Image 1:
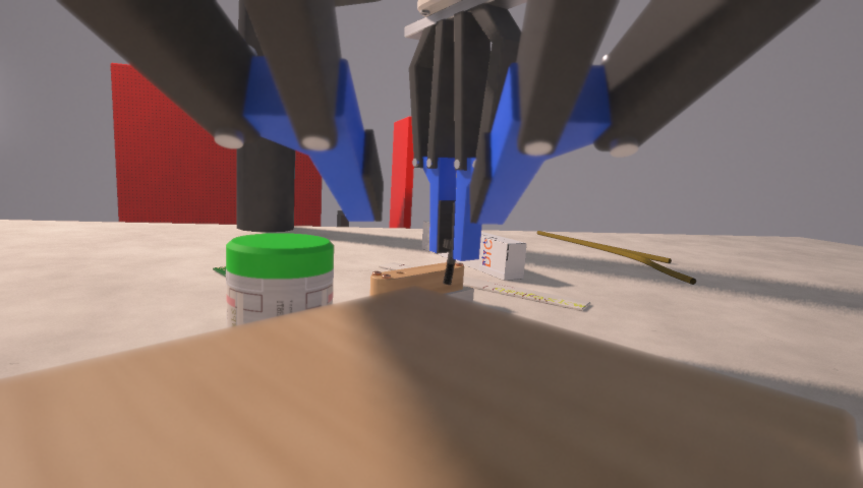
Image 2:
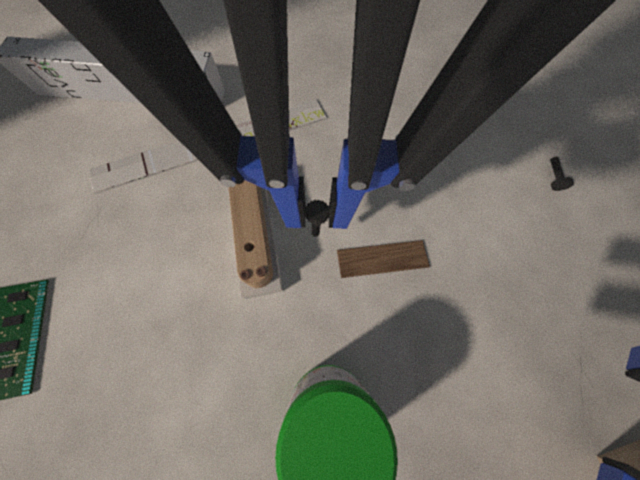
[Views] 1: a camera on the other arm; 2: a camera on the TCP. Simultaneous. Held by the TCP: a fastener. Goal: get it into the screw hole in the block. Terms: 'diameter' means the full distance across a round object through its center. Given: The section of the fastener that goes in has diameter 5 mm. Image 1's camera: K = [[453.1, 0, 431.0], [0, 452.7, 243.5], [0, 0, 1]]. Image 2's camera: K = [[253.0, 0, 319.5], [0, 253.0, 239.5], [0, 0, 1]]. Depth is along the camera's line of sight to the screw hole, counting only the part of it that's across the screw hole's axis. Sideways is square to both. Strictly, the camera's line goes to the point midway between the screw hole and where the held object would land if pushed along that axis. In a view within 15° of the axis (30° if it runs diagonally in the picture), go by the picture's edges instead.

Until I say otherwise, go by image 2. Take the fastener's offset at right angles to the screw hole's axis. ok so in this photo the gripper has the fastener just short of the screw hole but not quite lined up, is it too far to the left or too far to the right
too far to the right
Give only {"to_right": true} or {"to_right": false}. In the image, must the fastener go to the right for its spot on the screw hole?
{"to_right": false}
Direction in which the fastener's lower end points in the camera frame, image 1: [-0.18, 0.98, 0.13]
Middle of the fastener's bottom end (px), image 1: (446, 283)
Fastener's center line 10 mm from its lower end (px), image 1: (450, 266)
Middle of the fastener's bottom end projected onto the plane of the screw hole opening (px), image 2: (315, 234)
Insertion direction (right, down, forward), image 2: [-0.02, 0.33, 0.94]
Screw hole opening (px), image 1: (401, 272)
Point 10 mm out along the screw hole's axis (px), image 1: (402, 256)
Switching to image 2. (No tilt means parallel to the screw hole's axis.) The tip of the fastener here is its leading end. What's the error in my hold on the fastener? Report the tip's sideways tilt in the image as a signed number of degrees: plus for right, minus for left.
-5°
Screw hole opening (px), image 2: (249, 246)
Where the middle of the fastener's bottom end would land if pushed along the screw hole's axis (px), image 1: (446, 286)
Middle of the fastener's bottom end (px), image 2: (315, 233)
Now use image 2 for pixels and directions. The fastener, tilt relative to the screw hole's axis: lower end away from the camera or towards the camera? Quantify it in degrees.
Towards, 5°
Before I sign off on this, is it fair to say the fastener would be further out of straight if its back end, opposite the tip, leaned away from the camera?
Yes
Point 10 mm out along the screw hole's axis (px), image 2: (244, 240)
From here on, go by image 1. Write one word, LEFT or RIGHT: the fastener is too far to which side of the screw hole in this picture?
RIGHT
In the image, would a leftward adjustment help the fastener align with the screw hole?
Yes
